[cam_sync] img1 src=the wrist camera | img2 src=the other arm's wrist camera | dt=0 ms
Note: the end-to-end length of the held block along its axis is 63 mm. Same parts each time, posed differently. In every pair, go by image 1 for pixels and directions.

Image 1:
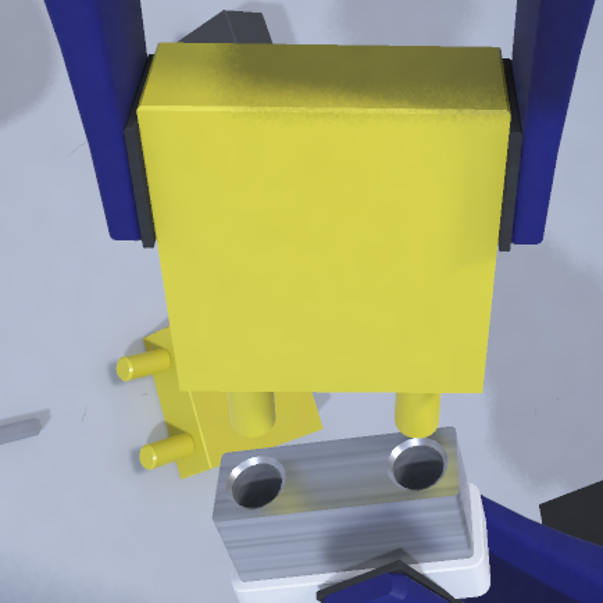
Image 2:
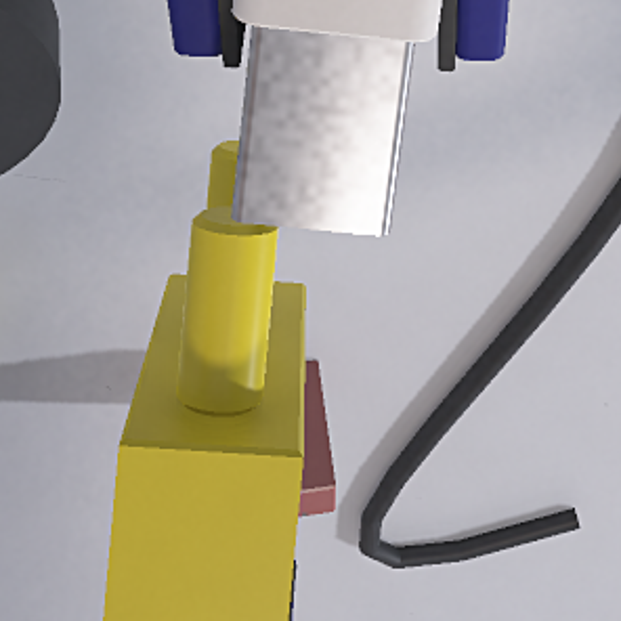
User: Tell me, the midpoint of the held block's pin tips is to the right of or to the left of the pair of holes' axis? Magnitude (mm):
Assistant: 2 mm right

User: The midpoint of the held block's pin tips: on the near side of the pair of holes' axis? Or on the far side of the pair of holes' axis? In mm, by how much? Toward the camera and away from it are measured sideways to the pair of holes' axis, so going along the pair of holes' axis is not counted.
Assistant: 5 mm to the far side

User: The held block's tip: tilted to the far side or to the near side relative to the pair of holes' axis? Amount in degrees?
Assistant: 4° to the far side

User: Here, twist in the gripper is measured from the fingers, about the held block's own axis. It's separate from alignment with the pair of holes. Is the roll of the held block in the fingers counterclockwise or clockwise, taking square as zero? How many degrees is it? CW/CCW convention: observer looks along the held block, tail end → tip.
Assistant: 0°
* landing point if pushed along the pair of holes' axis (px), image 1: (341,440)
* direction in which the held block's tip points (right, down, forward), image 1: [-0.02, 0.81, 0.59]
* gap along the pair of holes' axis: 5 mm

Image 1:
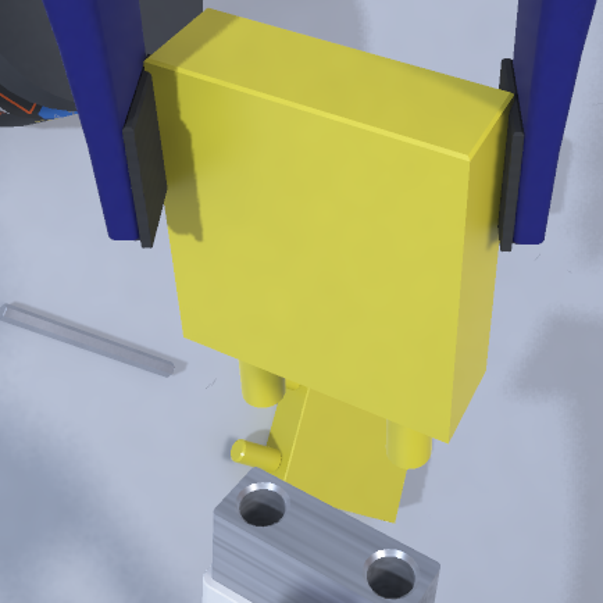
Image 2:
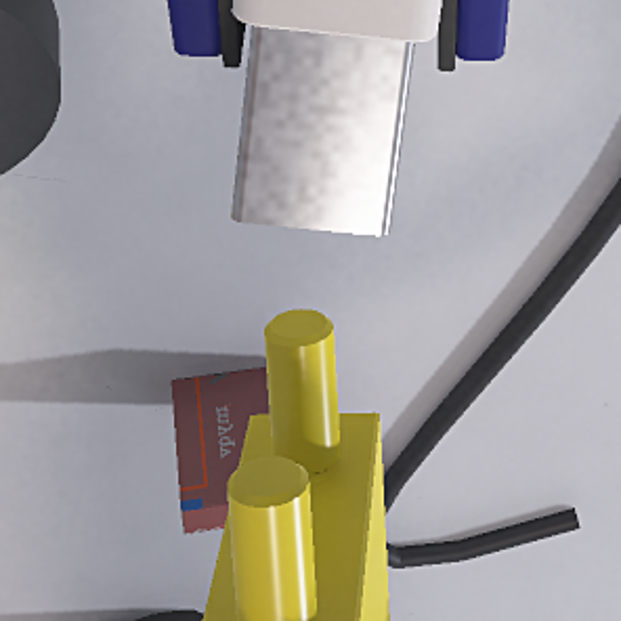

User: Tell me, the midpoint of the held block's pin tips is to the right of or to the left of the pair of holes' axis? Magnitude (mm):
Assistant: 0 mm

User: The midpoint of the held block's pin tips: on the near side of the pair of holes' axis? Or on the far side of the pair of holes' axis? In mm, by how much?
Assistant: 0 mm

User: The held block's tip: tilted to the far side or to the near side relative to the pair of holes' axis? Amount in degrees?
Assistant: 8° to the far side

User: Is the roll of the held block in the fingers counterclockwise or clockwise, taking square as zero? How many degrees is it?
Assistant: 26° clockwise
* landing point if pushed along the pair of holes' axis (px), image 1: (323,537)
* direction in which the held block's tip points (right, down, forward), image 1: [-0.02, 0.81, 0.59]
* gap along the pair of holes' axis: 25 mm

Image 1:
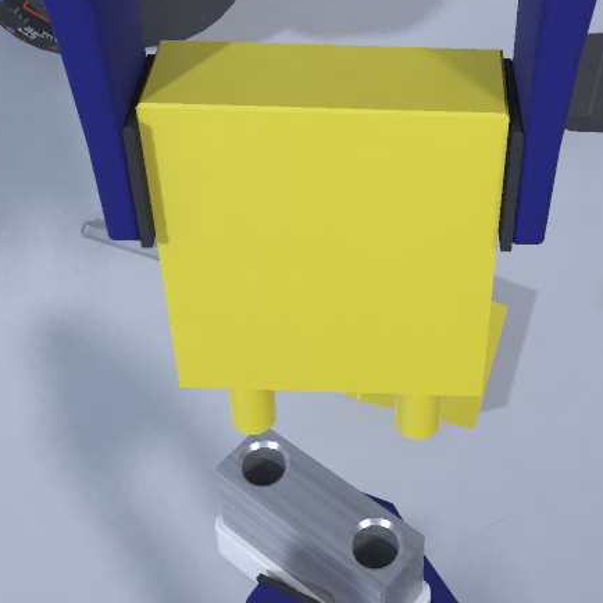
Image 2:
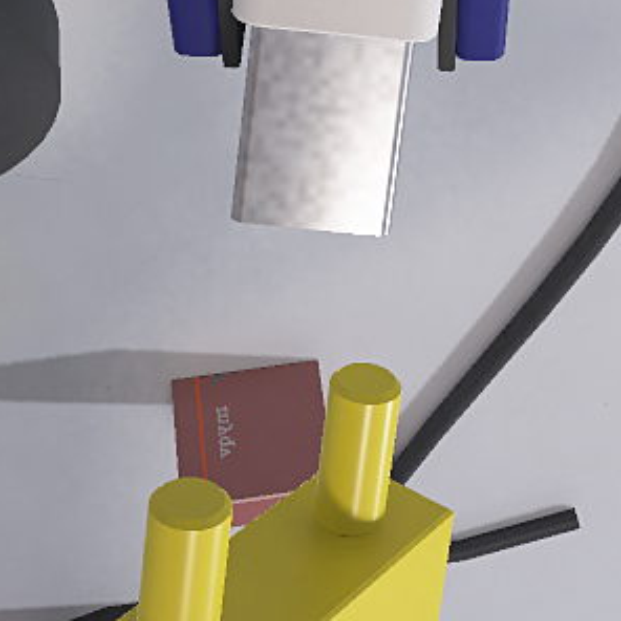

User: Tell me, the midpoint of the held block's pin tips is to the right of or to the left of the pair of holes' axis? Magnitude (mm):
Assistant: 3 mm right

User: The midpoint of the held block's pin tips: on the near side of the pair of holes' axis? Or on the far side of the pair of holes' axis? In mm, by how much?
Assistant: 4 mm to the near side

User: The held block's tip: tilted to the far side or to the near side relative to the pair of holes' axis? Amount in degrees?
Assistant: 0°

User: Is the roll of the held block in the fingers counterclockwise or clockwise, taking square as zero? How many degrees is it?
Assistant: 2° clockwise
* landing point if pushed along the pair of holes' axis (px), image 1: (338,520)
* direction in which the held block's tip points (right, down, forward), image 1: [-0.02, 0.80, 0.59]
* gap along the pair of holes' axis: 26 mm
